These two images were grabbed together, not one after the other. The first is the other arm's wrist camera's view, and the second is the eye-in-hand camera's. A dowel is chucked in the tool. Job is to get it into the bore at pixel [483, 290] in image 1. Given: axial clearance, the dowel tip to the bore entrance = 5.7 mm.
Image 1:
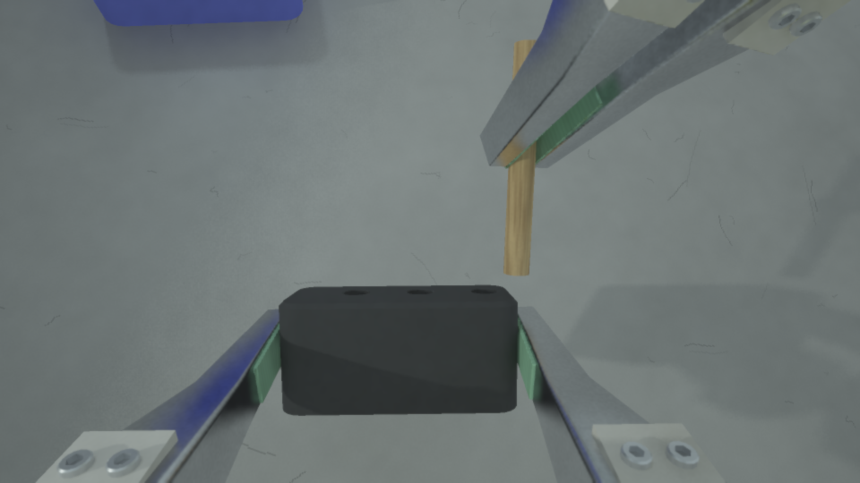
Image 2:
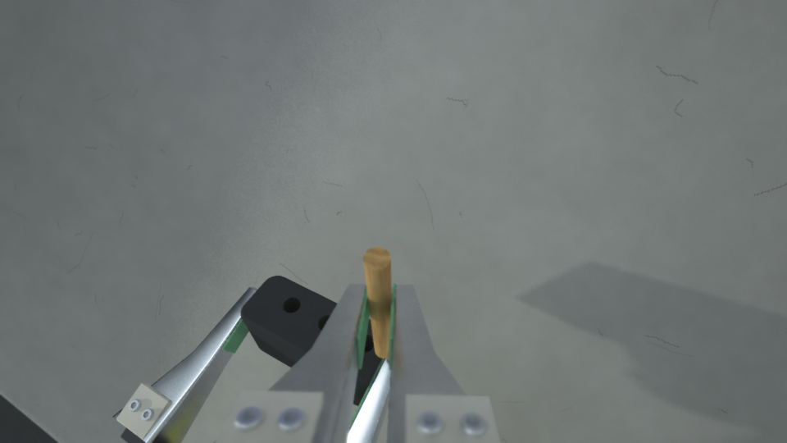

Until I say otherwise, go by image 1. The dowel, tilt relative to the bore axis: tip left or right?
left
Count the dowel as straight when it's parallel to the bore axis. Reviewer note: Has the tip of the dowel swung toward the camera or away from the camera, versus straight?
The tip has swung 3° away from the camera.
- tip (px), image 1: (516, 273)
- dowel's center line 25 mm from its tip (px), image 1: (520, 193)
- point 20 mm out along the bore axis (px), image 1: (484, 227)
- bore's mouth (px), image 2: (365, 342)
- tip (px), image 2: (384, 349)
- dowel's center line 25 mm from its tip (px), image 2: (382, 323)
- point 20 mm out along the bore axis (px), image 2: (362, 320)
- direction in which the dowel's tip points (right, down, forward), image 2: [0.01, 0.62, 0.78]
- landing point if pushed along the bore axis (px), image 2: (384, 354)
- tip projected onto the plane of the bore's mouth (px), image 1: (516, 291)
